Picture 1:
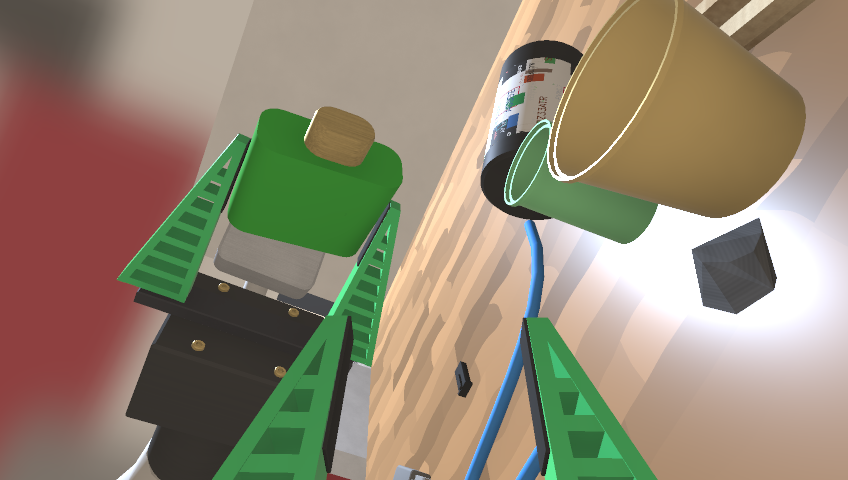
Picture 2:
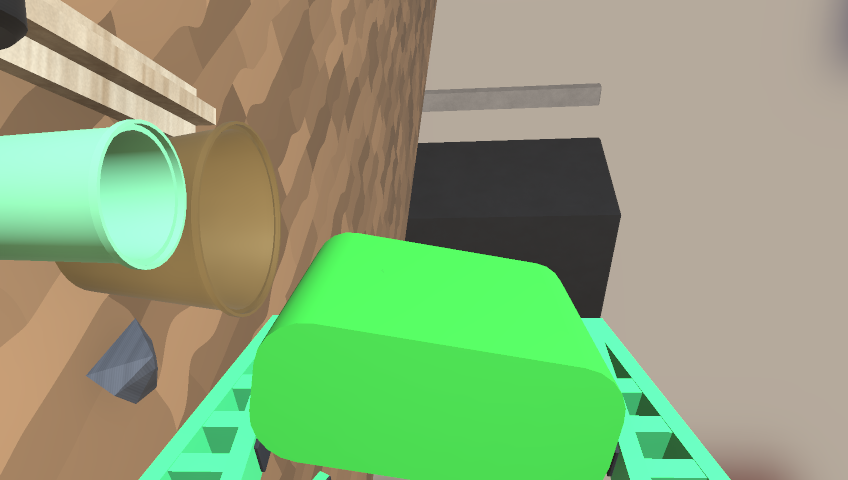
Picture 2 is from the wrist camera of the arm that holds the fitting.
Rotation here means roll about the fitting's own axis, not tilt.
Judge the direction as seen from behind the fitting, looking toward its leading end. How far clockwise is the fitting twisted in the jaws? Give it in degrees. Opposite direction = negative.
+9.7
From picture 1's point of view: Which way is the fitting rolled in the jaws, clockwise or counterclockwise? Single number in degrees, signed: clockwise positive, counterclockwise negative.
-9.7
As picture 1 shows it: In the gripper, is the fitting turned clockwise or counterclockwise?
counterclockwise
